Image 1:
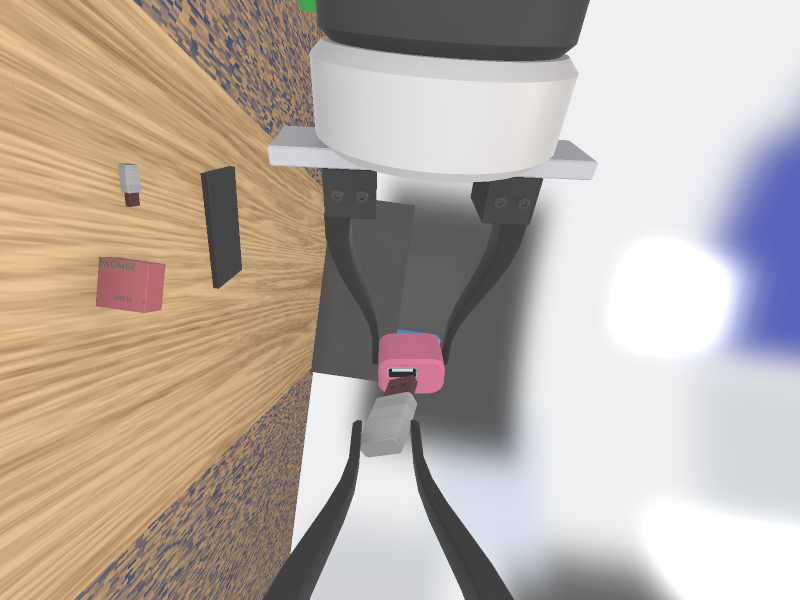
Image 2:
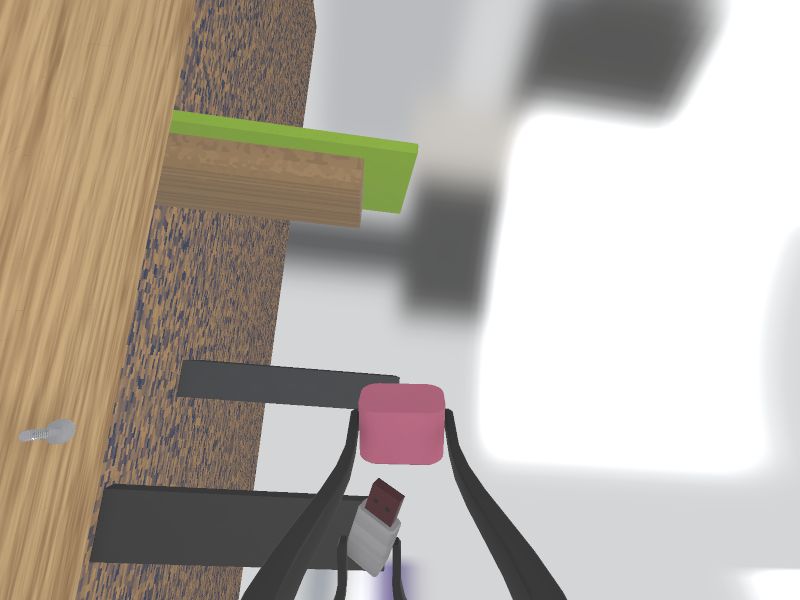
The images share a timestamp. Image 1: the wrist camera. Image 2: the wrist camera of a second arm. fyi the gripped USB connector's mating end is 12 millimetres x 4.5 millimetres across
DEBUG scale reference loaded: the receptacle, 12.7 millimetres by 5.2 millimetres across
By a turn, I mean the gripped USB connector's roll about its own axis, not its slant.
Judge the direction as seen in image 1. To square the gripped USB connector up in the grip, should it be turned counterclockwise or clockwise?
Clockwise

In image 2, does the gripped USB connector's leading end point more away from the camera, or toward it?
Toward
